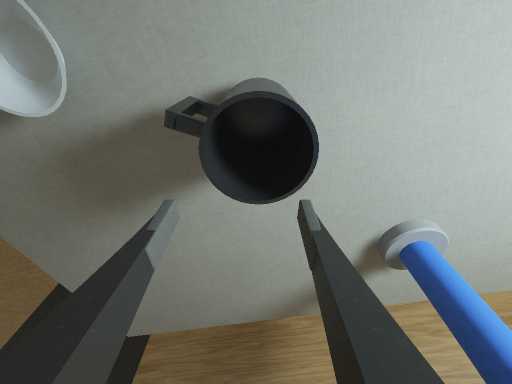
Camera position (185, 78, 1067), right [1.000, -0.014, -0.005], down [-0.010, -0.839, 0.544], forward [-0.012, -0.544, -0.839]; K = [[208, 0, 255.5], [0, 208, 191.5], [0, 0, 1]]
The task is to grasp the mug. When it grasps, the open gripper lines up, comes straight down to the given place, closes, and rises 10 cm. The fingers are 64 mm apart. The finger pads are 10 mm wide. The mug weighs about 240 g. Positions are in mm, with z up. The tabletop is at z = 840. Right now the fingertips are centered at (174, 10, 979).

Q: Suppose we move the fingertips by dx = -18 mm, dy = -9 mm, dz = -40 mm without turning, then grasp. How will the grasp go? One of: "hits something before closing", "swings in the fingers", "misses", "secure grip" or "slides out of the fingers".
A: misses
